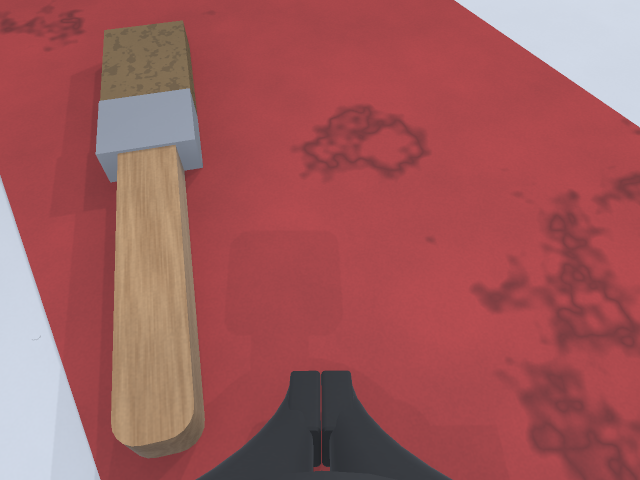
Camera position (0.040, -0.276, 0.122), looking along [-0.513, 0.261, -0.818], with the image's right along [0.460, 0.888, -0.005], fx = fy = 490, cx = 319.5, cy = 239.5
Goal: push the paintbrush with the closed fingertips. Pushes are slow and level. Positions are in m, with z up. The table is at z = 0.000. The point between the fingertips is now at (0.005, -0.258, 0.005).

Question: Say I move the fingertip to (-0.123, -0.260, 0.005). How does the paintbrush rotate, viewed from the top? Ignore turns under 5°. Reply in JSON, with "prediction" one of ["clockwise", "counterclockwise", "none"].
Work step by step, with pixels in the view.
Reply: The push goes from (320, 387) to (157, 88).
In the view, it goes mostly up.
The center of mass is at (152, 164).
The push's line passes right of the center of mass.
Pushing up, right of the center of mass, turns it counterclockwise.
Answer: {"prediction": "counterclockwise"}

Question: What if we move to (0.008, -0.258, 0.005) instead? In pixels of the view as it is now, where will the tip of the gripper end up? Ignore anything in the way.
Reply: (326, 398)
